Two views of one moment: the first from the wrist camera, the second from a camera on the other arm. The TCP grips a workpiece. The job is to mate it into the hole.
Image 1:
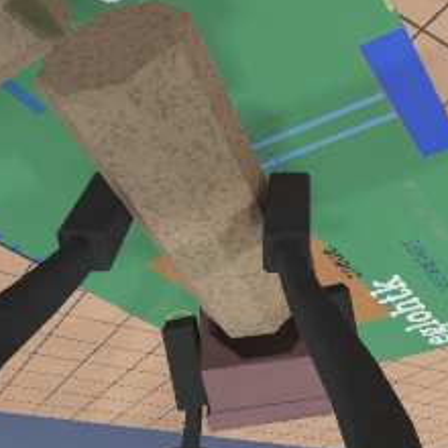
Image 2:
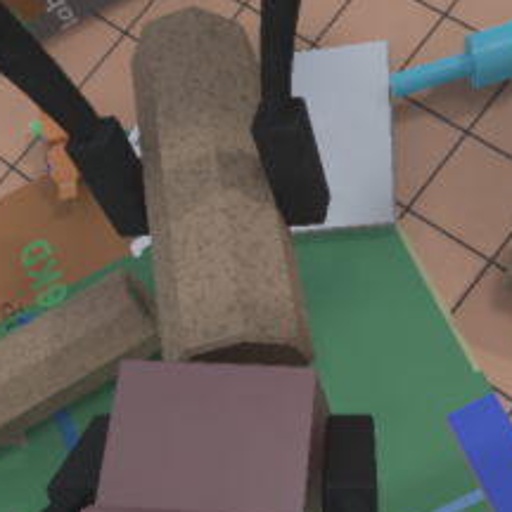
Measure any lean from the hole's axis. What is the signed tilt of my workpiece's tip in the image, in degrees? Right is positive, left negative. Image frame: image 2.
14°

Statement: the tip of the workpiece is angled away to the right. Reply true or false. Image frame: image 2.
true

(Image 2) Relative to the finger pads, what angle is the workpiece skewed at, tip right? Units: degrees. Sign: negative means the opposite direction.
+15

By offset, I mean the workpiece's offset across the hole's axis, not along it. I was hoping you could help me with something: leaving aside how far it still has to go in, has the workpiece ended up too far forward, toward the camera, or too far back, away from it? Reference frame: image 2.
back

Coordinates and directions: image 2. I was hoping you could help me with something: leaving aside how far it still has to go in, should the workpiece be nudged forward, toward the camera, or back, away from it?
forward

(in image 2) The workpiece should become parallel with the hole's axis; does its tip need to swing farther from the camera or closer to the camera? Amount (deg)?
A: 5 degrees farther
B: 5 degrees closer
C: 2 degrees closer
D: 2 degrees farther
A
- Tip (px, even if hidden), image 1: (257, 290)
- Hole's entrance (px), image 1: (260, 306)
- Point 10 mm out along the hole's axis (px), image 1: (259, 287)
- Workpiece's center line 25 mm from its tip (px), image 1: (226, 239)
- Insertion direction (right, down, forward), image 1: [-0.01, 0.70, 0.71]
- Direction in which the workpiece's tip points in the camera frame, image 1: [0.25, 0.67, 0.70]
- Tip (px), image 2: (243, 371)
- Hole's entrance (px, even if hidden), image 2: (240, 393)
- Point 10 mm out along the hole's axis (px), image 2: (245, 347)
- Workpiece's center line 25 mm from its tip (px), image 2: (227, 267)
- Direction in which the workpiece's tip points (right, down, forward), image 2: [0.19, 0.93, -0.32]
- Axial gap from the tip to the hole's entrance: 0.005 m
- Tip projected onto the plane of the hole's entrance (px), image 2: (239, 396)
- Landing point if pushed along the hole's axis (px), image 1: (258, 300)
